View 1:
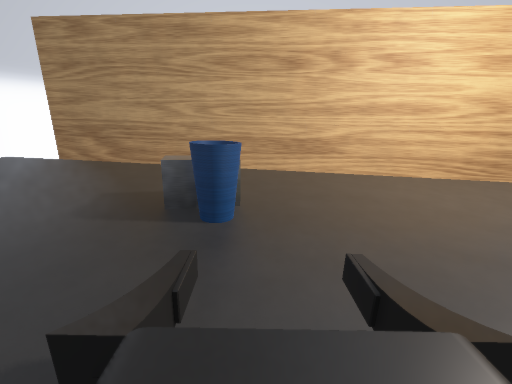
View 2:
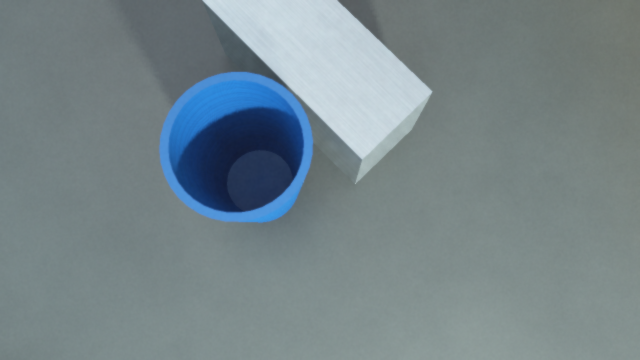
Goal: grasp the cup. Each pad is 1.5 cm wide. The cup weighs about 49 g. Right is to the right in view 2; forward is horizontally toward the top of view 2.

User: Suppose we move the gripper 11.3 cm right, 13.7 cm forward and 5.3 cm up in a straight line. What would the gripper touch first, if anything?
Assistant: Nothing
